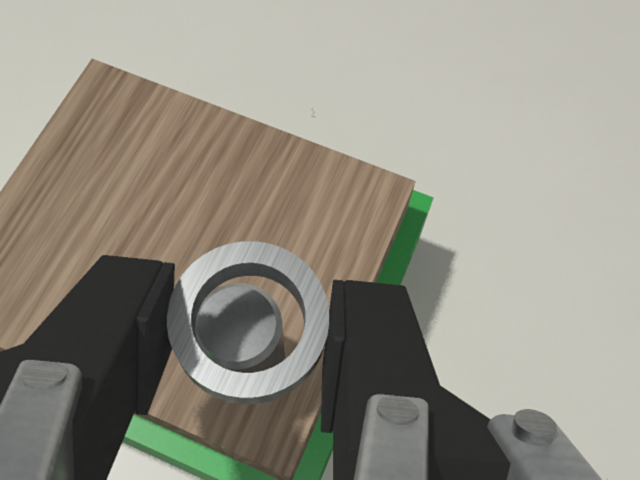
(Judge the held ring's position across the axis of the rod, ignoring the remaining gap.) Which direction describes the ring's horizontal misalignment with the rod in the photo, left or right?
Right
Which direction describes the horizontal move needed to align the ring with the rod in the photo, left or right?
Left
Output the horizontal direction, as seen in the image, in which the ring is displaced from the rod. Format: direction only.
right
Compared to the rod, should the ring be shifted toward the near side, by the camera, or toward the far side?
Toward the far side, 4.2 mm.
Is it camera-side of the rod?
Yes.
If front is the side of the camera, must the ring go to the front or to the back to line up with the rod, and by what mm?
To the back, 4.2 mm.
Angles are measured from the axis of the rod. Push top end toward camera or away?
away
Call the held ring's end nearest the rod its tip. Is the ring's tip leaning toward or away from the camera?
It's leaning away from the camera.
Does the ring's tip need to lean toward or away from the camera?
It needs to lean toward the camera.
